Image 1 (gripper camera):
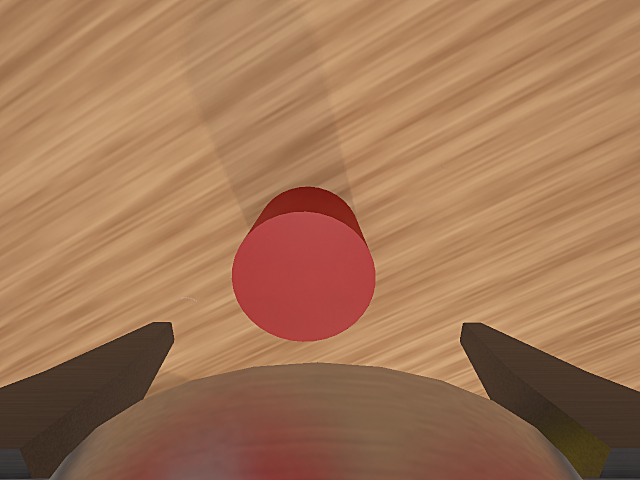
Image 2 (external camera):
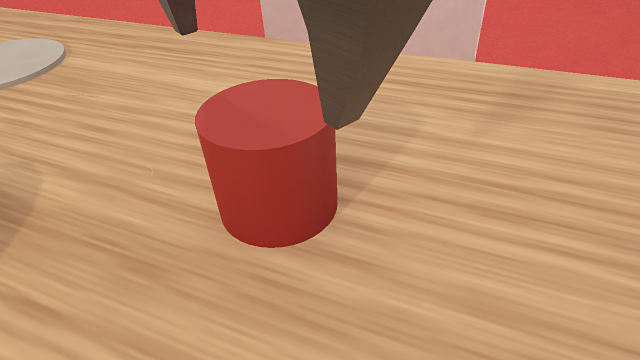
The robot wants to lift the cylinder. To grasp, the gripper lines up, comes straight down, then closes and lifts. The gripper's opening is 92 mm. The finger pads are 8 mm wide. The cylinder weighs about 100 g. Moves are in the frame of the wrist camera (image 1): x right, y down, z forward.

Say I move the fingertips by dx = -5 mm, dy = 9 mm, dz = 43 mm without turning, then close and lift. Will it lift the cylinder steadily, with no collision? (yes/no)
no
